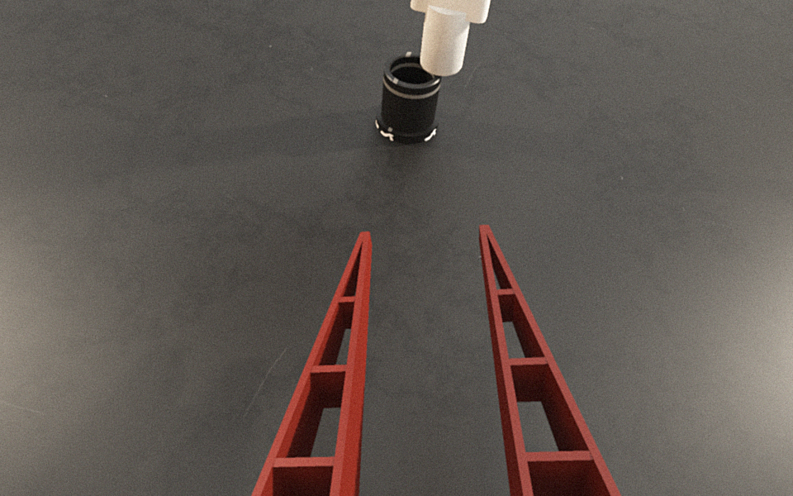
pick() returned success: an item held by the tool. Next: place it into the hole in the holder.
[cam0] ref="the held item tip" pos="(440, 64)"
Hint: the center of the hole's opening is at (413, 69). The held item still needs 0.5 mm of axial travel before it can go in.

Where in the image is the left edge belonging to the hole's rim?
(390, 65)

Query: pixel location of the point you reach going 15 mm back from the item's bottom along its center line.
(445, 29)

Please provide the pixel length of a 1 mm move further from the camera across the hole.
1.5

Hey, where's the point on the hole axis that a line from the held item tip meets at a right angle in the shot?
(413, 68)

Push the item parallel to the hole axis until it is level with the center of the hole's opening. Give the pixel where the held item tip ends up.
(440, 65)

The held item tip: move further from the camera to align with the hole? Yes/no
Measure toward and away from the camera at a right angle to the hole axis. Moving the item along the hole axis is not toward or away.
No

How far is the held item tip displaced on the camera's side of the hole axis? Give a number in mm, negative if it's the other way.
-5

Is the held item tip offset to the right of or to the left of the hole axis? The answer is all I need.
Right

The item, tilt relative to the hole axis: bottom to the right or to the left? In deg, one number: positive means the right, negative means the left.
1

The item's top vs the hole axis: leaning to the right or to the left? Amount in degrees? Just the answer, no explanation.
1 degree left
